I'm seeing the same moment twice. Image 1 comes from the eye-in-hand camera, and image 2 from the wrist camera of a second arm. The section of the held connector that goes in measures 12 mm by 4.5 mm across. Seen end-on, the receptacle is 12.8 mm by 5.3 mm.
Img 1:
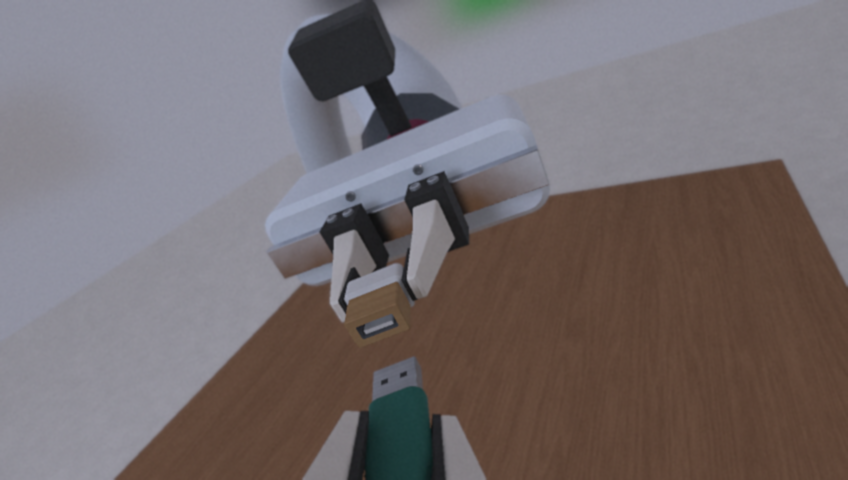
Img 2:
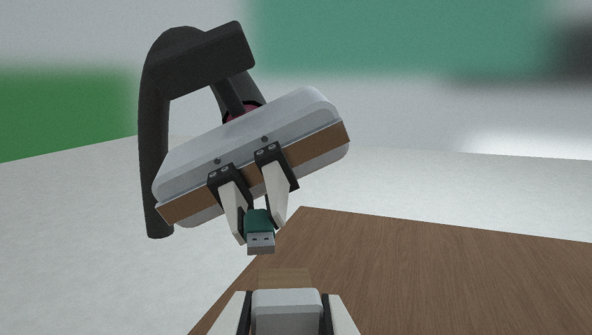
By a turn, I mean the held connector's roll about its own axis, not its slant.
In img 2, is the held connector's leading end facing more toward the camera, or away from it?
Toward

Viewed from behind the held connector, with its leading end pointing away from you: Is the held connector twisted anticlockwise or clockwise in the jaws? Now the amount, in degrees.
Anticlockwise, 26°
